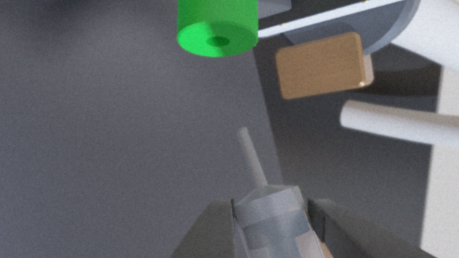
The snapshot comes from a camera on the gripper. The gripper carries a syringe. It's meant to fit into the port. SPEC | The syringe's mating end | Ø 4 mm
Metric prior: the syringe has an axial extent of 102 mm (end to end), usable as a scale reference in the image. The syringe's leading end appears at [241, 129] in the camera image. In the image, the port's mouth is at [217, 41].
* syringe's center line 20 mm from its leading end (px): [263, 193]
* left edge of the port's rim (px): [205, 42]
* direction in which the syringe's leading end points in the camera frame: [-0.31, -0.93, 0.21]
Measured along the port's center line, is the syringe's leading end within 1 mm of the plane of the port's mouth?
no
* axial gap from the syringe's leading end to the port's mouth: 1.24 cm
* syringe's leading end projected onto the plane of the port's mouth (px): [240, 89]
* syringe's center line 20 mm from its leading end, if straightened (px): [242, 196]
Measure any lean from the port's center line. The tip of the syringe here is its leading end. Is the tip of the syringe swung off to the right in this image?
No.
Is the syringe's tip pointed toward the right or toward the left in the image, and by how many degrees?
Toward the left, 18°
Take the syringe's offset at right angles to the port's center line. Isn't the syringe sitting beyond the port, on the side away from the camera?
Yes
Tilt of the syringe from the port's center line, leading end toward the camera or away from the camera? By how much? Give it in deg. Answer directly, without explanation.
away, 1°
